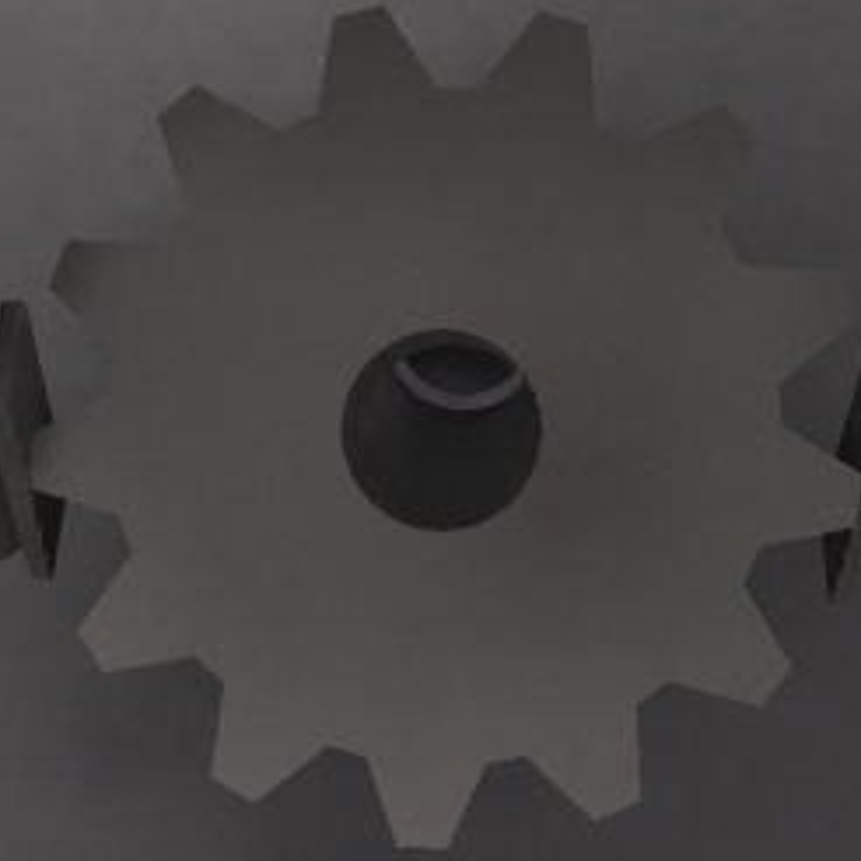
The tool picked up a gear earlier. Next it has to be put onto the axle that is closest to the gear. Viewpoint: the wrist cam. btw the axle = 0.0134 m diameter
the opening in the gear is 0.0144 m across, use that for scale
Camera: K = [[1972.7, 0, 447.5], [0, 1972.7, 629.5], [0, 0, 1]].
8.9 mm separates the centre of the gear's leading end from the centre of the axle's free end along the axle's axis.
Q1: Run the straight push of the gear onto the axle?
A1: Not yet. Swing the gear's back end 3° right, pivoting on its lower end. Move the gear 1.0 mm right and 9.5 mm toward the top of the picture. Then push it straight on.
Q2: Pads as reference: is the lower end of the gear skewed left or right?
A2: Right
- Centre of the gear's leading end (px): (452, 437)
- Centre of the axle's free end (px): (464, 327)
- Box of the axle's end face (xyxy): [396, 259, 531, 395]
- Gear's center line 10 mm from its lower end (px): (444, 432)
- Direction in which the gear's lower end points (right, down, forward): [0.06, -0.07, 1.00]
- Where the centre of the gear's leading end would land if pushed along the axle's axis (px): (451, 442)
